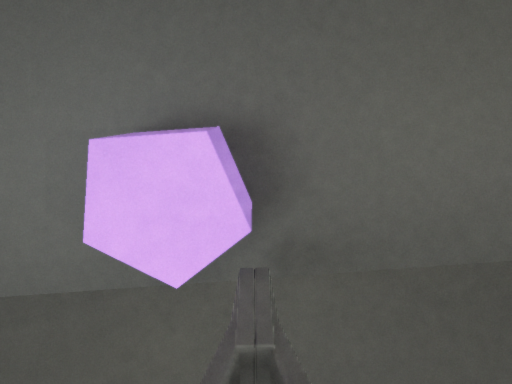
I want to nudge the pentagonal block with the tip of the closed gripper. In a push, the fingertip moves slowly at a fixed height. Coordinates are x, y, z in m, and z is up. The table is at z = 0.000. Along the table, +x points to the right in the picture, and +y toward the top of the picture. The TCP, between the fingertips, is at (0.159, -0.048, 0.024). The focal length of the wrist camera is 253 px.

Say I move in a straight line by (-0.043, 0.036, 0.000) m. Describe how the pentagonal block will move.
It slides, and turns clockwise by about 20° (seen from above).

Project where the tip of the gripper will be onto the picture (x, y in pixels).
(159, 218)

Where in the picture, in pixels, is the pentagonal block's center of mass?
(175, 197)

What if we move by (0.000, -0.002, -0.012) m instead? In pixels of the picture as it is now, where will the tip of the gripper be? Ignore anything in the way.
(254, 274)

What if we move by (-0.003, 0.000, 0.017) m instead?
(248, 310)

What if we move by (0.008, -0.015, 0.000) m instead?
(269, 310)

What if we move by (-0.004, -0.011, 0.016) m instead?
(245, 329)

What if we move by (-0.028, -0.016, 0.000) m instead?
(200, 312)
